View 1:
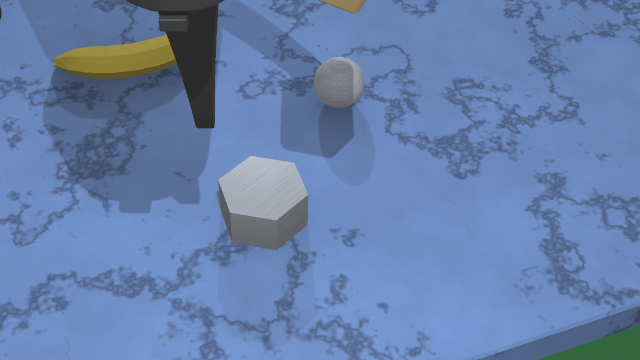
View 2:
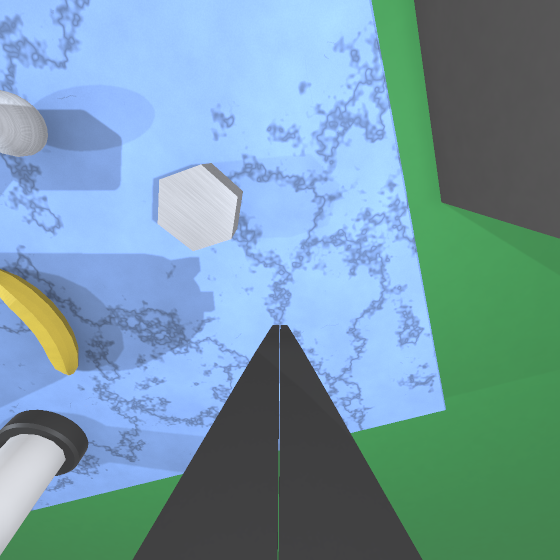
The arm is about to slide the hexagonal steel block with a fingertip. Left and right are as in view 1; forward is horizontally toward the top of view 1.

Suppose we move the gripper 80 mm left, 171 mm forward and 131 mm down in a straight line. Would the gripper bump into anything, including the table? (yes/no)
no
